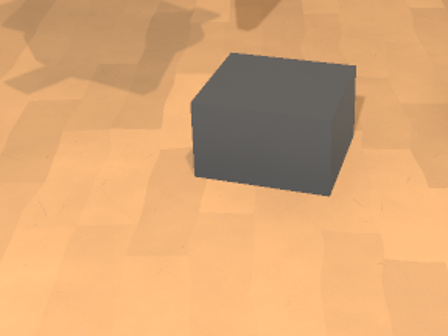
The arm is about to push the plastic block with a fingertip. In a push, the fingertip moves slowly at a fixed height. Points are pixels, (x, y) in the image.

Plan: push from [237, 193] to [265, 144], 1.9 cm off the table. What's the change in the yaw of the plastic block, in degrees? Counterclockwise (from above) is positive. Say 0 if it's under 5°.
0
